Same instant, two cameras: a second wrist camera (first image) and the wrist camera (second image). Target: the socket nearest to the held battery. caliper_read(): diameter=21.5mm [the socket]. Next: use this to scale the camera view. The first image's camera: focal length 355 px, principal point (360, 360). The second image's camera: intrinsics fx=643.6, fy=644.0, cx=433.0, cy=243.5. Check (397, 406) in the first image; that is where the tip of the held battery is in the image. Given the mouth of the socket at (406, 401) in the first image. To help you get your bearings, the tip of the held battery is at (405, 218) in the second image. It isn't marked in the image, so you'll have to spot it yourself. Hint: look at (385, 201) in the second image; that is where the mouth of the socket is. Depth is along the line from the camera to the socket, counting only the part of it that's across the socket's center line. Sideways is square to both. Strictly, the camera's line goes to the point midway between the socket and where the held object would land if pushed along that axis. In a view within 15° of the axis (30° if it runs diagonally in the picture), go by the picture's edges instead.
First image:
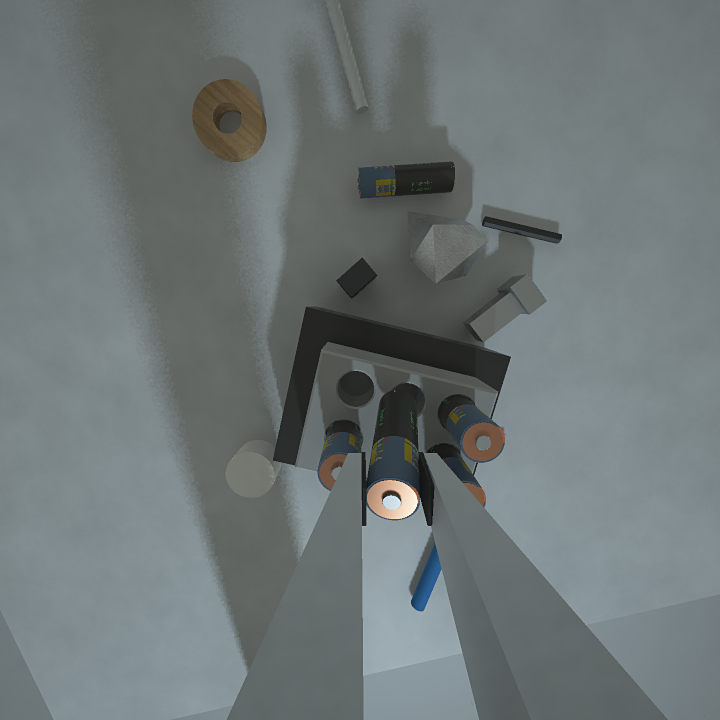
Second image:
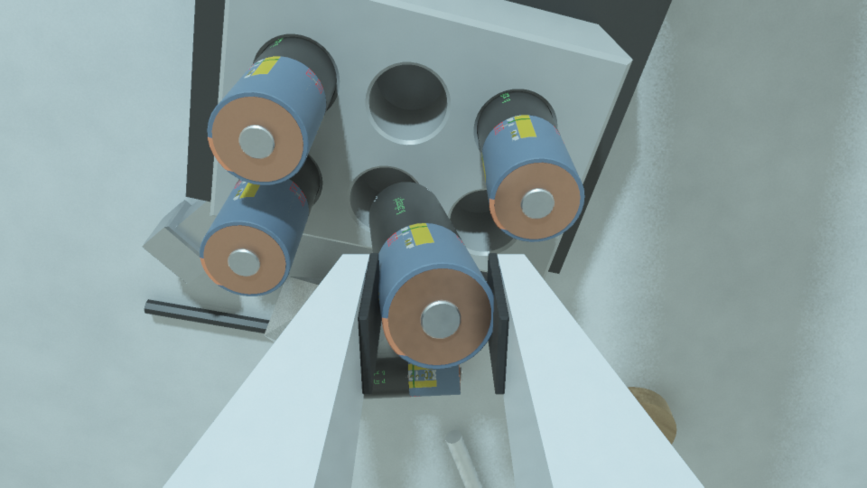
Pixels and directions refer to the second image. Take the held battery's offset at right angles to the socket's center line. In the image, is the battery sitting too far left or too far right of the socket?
Right

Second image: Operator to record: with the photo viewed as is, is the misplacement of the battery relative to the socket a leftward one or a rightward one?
Rightward

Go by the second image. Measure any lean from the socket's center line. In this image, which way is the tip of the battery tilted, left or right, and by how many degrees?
Left, 6 degrees

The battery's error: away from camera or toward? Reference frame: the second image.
Toward the camera.

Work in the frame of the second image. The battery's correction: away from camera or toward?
Away from the camera.

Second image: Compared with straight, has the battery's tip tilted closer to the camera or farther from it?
Farther from the camera.

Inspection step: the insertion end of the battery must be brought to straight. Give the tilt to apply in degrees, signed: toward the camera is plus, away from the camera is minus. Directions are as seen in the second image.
15°
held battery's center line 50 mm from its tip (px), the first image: (394, 465)
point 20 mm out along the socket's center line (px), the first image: (411, 411)
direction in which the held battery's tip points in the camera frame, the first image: [0.13, -0.38, 0.91]
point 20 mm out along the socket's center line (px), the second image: (381, 236)
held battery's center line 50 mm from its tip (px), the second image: (426, 279)
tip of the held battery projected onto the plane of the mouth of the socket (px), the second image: (407, 201)
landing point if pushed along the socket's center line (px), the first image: (396, 401)
